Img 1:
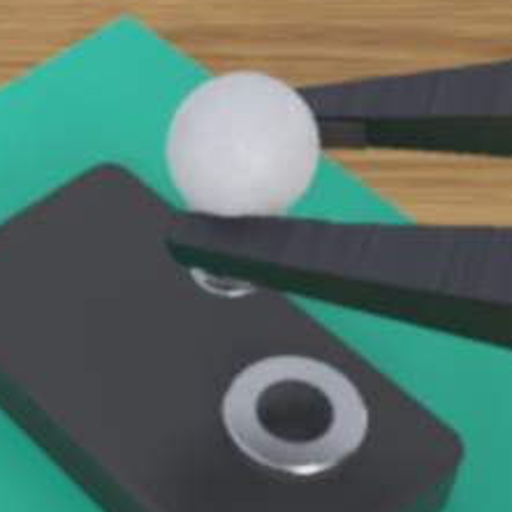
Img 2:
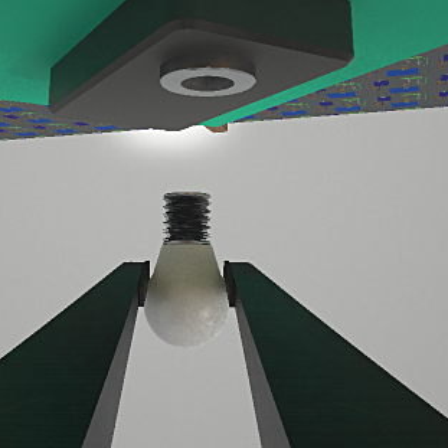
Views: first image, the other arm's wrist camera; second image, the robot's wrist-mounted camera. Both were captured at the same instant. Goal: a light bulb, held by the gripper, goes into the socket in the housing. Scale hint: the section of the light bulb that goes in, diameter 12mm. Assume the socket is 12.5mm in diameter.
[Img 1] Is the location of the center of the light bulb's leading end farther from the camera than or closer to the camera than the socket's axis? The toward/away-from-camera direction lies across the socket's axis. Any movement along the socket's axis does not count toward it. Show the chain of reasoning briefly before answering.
Img 1: leading end at [228, 268], socket at [294, 410]
Img 2: leading end at [187, 194], socket at [207, 83]
Let g be the gap along the axis, d the offset away from img 1's camera, and s the offset to the right in img 1
s ≈ -12.9 mm
In img 1 it looks 19.1 mm out along the axis: 0.59 g + 0.81 d + 0.04 s = 19.1
In img 2 it looks 26.8 mm out along the axis: 0.96 g + 0.04 d - 0.28 s = 26.8
Solving: g = 23.9 mm, d = 6.8 mm
Answer: Farther
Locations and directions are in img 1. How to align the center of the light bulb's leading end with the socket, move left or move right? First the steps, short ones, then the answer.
Leading end at [228, 268], socket at [294, 410]
Gap along the axis ≈ 23.9 mm
Pushed straight in, it lands at [218, 364]
Its miss has a component of 82.4 px left
Scale that way ≈ 6.38 px/mm
Offset = 82.4 / 6.38 = 12.9 mm
Answer: Right
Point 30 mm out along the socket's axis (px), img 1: [317, 288]
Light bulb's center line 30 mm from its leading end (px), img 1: [245, 121]
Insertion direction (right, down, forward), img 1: [0.06, 0.64, 0.77]
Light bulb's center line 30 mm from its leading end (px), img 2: [186, 324]
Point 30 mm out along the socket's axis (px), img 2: [208, 215]
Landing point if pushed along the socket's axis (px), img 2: [187, 99]
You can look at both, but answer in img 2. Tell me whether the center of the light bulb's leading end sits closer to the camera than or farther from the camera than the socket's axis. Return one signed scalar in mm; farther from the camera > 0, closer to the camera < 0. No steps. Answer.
+13.8
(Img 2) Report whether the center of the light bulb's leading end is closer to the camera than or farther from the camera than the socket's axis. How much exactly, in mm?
Farther, 13.8 mm
